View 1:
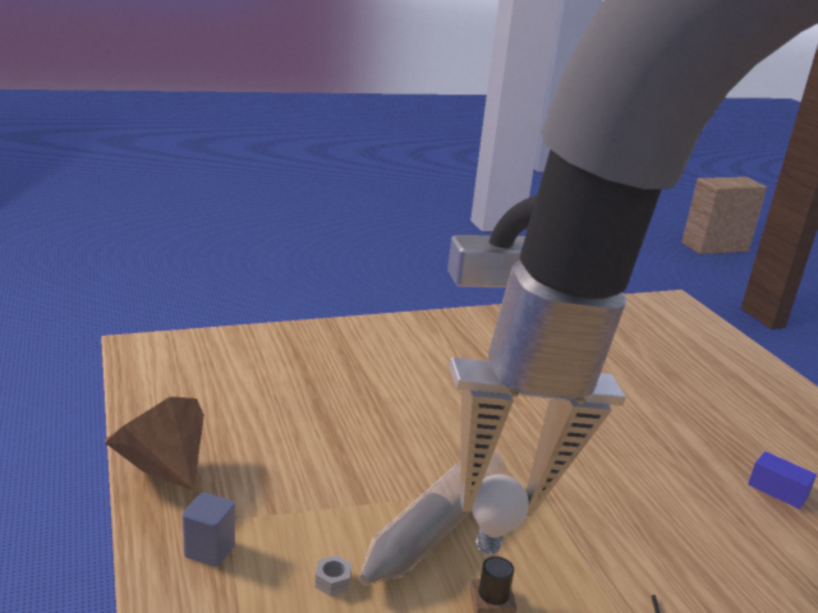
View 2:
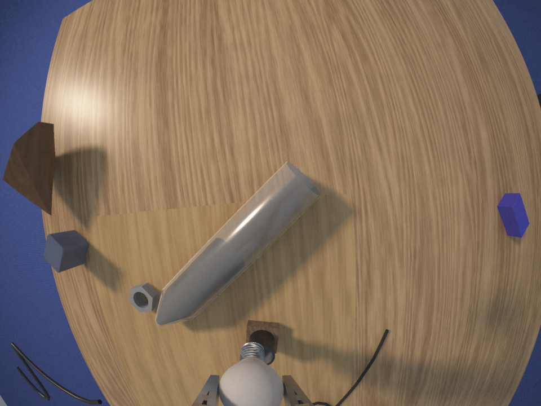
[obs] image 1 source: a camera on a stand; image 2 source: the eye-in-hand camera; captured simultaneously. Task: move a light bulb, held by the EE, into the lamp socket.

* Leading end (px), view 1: (487, 545)
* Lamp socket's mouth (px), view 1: (498, 567)
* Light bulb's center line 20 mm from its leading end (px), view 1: (495, 519)
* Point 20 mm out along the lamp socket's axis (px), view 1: (503, 539)
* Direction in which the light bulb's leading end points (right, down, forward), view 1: [-0.15, 0.85, 0.50]
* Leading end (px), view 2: (252, 350)
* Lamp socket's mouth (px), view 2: (260, 356)
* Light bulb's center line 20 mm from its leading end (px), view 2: (251, 373)
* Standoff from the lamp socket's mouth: 6.9 mm
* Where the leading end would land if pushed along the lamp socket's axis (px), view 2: (253, 343)
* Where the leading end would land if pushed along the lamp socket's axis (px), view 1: (486, 555)

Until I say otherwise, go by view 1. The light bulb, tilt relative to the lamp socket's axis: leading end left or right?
Left

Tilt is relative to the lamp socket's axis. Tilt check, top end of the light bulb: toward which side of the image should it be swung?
Left

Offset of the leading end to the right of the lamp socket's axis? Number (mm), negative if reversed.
-7.8

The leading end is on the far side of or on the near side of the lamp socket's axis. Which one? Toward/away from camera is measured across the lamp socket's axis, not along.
Far side

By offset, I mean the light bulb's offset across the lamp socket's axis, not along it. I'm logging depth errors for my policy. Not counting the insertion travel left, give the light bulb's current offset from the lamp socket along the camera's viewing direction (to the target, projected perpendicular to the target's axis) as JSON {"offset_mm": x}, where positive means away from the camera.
{"offset_mm": 7.6}

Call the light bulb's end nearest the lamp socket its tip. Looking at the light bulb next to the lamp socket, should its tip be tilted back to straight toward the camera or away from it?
Its tip should be tilted back toward the camera.

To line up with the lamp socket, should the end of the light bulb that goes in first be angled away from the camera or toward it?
toward
